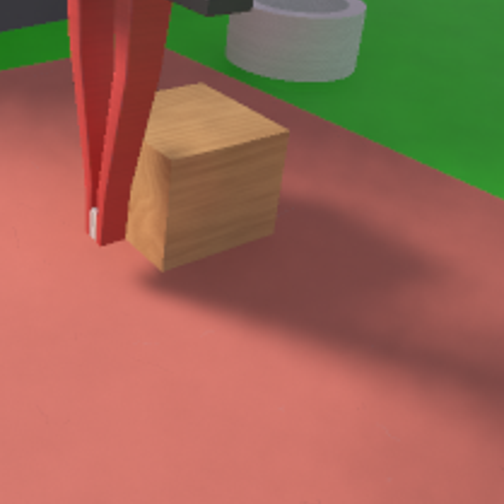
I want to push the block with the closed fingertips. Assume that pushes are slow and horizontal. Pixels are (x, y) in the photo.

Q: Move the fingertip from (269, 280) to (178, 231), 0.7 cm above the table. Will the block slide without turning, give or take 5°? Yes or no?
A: No
